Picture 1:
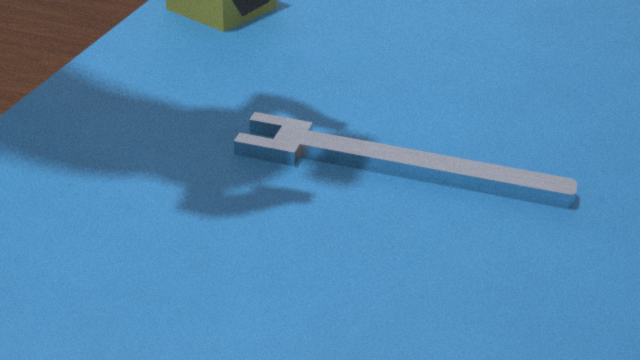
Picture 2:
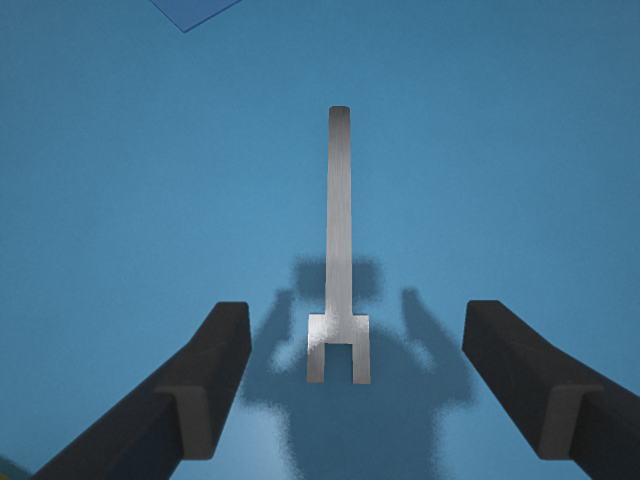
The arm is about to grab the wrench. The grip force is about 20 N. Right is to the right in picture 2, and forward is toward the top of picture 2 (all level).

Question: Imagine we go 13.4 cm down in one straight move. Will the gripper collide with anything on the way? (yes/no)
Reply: yes
